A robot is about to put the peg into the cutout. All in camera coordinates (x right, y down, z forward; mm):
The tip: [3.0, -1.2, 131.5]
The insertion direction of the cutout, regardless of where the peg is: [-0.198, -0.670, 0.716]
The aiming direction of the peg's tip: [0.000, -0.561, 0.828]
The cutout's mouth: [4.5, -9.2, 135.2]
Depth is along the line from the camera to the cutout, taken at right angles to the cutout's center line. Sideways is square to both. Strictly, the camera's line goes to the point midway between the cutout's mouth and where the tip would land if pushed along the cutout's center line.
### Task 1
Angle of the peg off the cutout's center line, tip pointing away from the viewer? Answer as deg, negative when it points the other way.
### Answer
12
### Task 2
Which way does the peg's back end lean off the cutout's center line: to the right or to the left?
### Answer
left
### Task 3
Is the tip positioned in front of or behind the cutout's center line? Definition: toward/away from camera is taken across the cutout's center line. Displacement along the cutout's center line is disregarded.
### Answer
behind
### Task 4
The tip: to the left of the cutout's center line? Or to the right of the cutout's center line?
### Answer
left
